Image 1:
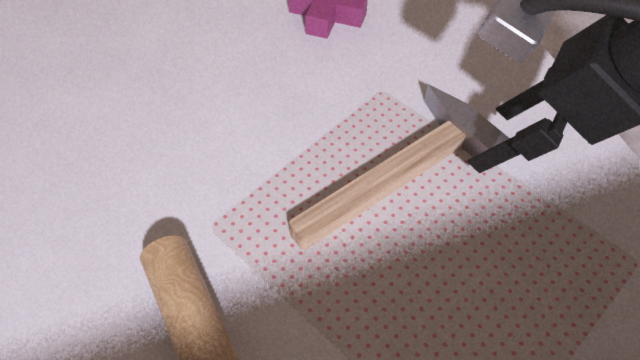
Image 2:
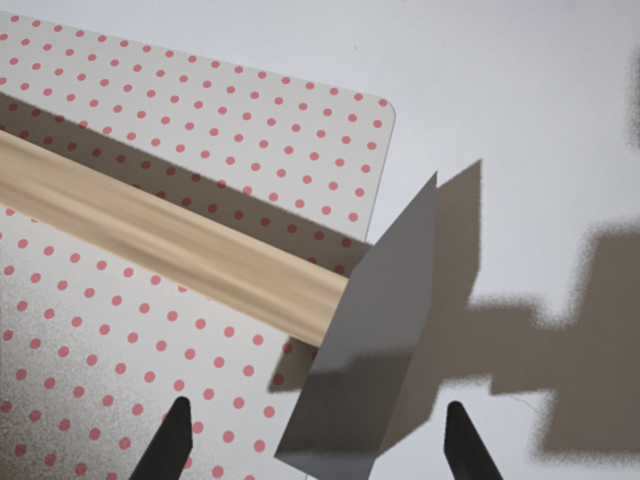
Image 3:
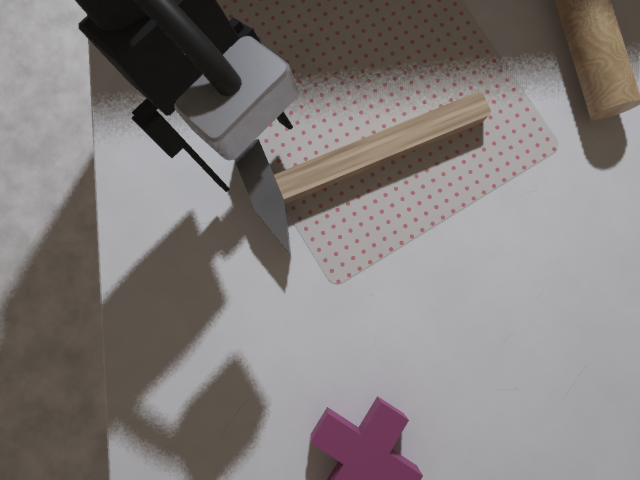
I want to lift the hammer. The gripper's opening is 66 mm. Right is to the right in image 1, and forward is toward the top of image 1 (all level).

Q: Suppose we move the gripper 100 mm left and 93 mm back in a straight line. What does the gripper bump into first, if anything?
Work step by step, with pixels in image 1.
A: Path of the gripper's tip: (488, 139) to (382, 227)
Height above the table: 25 mm to 25 mm
After 15 mm, a finger hits the hammer at (492, 124).
Answer: The hammer
